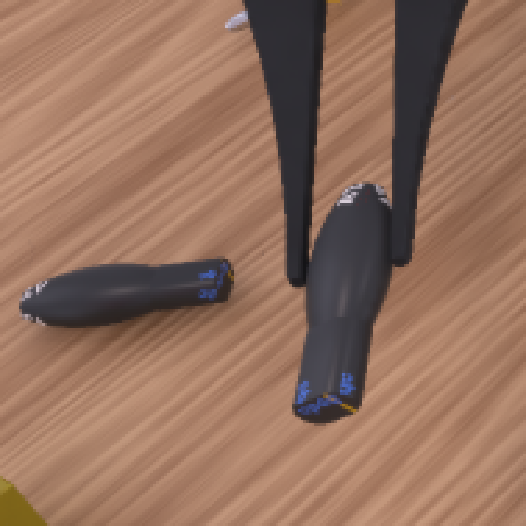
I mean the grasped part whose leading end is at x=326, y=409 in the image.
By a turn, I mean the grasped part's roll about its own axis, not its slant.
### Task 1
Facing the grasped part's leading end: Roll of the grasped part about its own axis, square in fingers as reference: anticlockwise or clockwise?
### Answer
Anticlockwise
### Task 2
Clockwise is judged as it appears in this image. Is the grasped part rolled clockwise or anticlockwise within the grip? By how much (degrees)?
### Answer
24° anticlockwise
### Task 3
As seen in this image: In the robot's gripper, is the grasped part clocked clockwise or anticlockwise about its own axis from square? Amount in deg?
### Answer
24° anticlockwise
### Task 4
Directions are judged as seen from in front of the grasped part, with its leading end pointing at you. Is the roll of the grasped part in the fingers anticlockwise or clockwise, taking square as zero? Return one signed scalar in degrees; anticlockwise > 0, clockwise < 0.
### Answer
24
